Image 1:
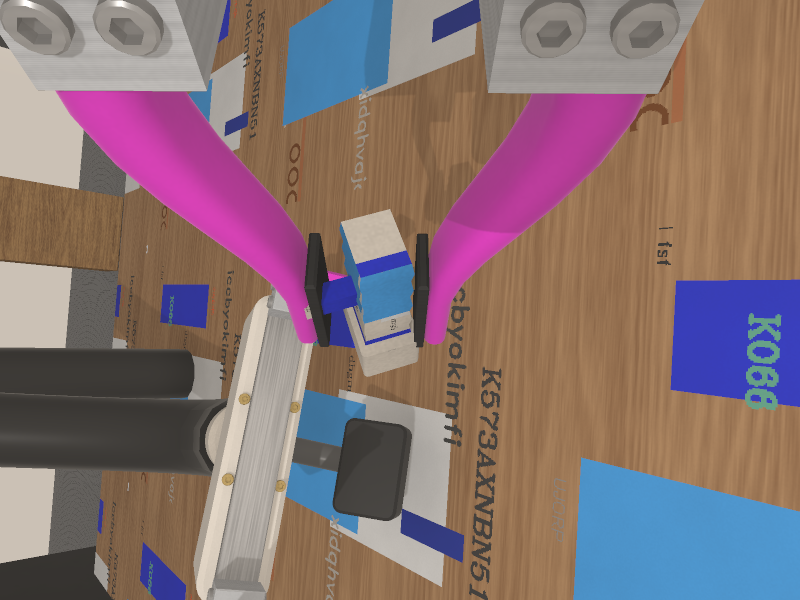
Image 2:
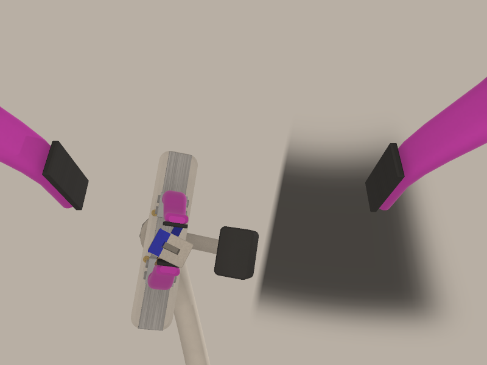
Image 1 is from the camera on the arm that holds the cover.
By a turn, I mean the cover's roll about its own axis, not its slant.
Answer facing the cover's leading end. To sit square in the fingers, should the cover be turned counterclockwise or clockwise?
counterclockwise

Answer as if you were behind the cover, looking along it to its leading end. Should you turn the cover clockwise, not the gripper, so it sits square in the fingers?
yes
